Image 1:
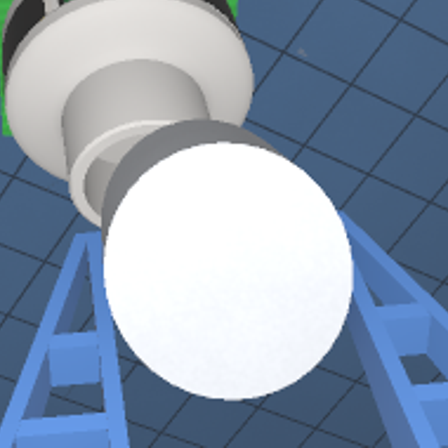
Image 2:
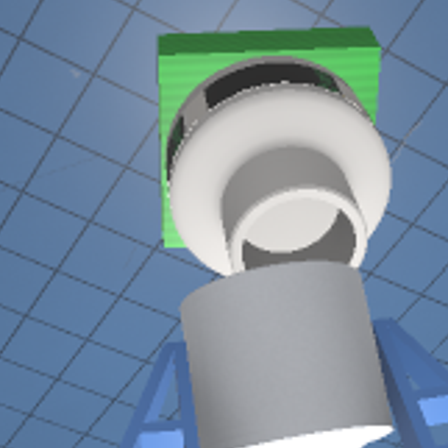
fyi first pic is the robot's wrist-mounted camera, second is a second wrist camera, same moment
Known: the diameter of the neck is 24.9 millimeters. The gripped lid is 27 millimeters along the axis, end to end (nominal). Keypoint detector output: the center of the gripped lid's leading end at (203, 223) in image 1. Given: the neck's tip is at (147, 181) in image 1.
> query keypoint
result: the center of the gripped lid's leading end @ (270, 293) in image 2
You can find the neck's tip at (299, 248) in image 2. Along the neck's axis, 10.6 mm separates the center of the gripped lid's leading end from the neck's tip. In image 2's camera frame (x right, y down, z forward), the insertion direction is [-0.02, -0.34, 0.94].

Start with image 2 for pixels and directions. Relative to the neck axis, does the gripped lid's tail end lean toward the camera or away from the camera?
Away
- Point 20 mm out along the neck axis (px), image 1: (170, 286)
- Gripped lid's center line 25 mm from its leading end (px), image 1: (226, 266)
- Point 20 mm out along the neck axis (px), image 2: (320, 316)
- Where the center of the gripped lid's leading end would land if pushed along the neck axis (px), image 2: (261, 258)
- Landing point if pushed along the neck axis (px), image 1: (189, 171)
